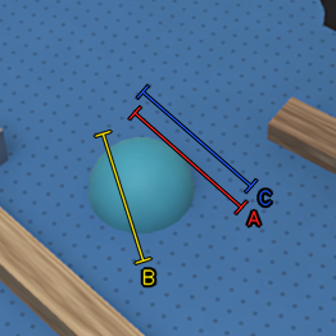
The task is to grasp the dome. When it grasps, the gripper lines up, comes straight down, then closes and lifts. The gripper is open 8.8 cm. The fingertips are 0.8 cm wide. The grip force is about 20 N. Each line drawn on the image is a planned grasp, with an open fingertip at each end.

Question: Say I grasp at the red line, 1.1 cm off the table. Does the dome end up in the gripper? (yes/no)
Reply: no
